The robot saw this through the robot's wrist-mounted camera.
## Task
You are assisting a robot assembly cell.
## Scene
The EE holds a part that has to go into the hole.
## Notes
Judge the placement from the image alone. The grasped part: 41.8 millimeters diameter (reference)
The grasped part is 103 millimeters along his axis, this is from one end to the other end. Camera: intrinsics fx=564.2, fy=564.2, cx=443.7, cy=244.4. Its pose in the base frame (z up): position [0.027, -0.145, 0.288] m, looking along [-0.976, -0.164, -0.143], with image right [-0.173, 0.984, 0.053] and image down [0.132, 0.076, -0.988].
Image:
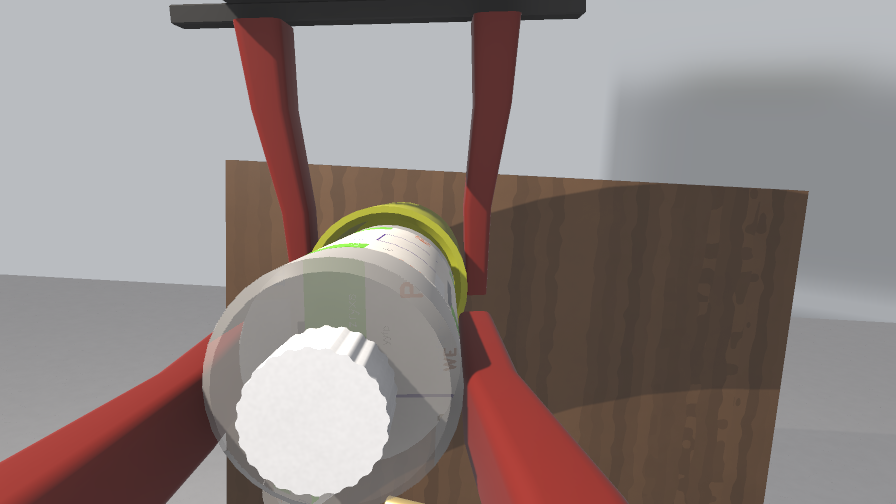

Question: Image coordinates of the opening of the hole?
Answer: [385, 287]
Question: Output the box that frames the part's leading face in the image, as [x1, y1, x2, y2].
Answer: [329, 231, 447, 348]
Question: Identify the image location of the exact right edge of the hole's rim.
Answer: [454, 287]
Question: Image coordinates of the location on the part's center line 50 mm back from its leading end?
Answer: [366, 328]
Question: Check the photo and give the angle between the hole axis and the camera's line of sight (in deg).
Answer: 11°
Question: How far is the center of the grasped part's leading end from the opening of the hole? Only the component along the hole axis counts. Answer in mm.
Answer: Can't tell exactly when looking along the axis: probably 0 to 16 mm. A look from the side would help.
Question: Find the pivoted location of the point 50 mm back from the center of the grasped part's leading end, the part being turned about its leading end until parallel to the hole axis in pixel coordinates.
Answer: [368, 328]
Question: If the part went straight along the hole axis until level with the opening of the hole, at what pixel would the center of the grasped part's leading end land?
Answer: [389, 289]
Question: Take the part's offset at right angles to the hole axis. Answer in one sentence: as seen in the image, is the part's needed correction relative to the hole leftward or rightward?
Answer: Its needed correction is leftward.
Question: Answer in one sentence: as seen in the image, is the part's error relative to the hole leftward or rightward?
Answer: Its error is rightward.
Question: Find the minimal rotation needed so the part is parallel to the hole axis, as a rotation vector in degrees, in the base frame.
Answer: [0, 0, 0]
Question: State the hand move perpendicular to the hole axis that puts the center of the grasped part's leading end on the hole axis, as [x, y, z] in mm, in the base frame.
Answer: [0.2, -1.1, 0.4]
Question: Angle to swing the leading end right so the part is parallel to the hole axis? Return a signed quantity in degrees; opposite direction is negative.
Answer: 0
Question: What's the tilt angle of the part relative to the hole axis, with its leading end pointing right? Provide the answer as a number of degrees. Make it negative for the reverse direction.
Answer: 0
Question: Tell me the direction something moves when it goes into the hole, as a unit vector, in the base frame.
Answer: [-0.98, -0.17, -0.05]
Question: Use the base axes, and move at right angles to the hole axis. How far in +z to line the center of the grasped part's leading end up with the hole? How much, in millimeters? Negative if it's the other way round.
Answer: 0.4
